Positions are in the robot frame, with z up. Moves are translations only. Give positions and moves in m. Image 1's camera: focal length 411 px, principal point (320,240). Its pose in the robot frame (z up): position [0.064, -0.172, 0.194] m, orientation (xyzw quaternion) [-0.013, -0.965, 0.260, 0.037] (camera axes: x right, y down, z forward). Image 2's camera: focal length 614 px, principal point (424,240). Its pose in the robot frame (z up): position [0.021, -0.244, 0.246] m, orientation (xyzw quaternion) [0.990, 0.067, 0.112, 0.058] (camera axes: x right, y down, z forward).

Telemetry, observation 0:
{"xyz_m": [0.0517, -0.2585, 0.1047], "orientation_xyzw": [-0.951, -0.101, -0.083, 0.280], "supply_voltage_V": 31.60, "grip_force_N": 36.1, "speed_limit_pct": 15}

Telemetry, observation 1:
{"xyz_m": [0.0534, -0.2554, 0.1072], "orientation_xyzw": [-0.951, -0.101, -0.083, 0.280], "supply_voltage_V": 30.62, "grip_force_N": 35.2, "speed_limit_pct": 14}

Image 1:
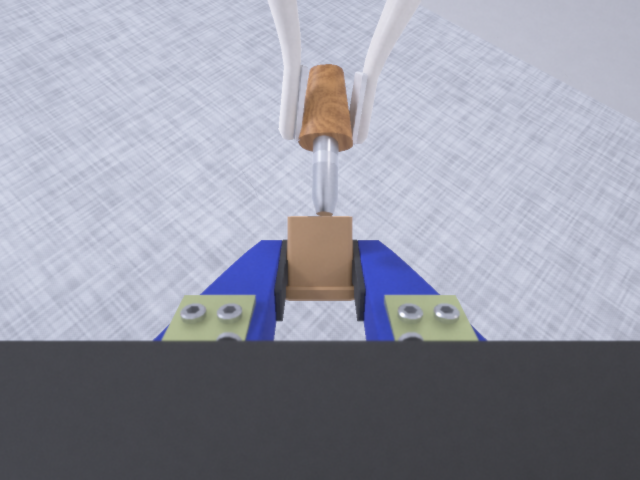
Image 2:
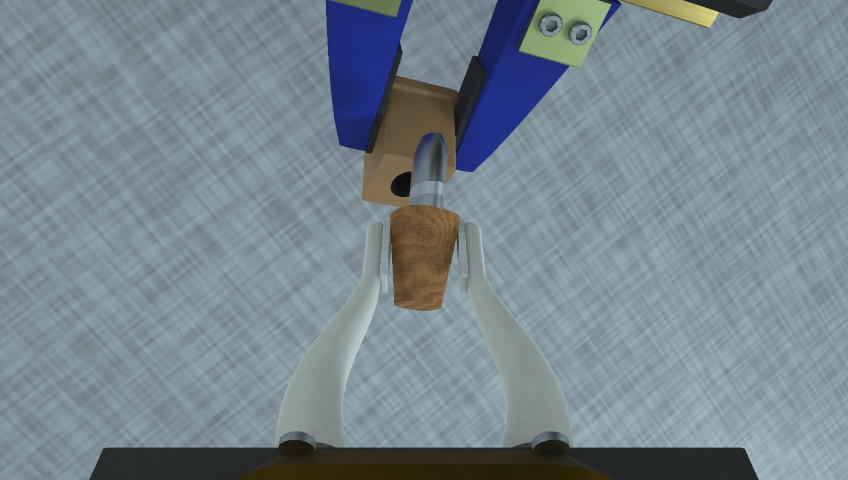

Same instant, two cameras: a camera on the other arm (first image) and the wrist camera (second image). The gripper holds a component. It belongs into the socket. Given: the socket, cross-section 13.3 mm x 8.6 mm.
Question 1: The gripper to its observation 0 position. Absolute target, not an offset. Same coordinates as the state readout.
[0.0517, -0.2585, 0.1047]
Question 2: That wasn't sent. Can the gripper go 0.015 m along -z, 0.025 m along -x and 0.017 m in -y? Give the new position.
[0.0284, -0.2724, 0.0922]
